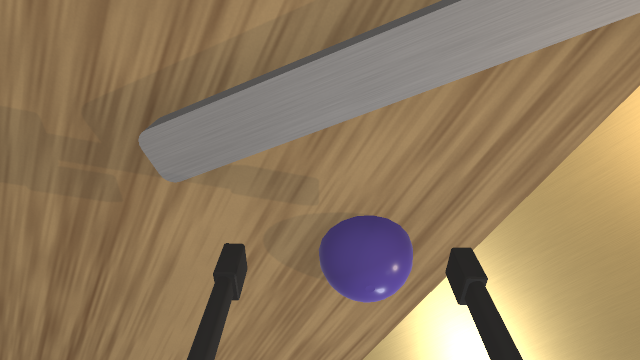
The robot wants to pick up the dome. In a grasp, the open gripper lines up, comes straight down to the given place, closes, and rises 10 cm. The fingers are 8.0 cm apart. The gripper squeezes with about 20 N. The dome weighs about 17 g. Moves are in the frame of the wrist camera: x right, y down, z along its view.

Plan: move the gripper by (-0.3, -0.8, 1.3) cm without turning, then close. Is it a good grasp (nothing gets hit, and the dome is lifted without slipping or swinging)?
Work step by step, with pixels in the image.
Open fingertips: (246, 231) and (430, 234)
Their height above the table: 1.6 cm
Way in: clear.
Between the pads: nothing. They close 0.3 cm to the side of it.
Answer: No

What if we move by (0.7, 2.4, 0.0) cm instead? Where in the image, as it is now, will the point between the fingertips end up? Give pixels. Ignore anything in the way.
(363, 317)
